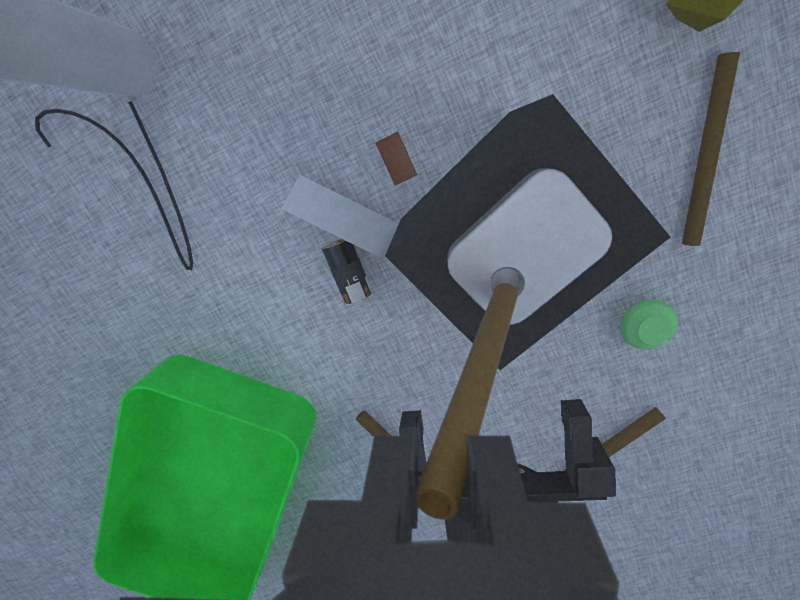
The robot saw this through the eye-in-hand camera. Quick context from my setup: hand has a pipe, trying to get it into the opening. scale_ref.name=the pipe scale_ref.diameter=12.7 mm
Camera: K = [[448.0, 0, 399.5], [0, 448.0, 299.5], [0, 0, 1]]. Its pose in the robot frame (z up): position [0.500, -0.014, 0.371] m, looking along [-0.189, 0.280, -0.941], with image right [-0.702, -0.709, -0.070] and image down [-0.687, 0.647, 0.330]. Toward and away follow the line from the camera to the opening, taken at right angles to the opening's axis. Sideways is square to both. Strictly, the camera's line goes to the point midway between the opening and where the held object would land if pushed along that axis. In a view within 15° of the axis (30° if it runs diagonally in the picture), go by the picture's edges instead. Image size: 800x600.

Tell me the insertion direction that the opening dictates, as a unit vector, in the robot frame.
[0.00, 0.00, -1.00]

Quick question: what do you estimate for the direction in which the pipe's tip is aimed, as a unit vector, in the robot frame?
[-0.09, -0.30, -0.95]

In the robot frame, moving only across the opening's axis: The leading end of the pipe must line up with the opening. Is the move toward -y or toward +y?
-y

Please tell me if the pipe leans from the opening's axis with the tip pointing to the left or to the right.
Right

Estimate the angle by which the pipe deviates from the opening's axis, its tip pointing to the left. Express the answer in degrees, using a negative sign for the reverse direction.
-18.2

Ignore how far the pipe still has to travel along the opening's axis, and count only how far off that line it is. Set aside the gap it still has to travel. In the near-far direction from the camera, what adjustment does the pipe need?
Move it nearer the camera.

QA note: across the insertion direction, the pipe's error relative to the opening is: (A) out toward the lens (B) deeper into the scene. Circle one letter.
B

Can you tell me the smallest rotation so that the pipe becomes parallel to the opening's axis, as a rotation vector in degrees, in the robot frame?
[17, -5, 0]

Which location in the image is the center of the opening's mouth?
(506, 284)

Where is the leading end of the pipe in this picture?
(505, 293)

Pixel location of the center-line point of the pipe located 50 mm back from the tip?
(488, 344)

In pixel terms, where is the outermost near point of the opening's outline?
(500, 271)

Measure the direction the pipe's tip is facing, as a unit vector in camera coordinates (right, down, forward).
[0.34, -0.45, 0.83]

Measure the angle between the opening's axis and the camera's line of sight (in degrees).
19.5°

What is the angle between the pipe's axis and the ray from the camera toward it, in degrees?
27.2°

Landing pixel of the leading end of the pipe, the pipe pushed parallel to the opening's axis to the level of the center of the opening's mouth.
(504, 292)

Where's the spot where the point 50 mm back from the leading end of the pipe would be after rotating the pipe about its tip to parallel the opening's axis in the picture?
(523, 331)

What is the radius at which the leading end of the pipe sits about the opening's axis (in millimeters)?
4.8 mm
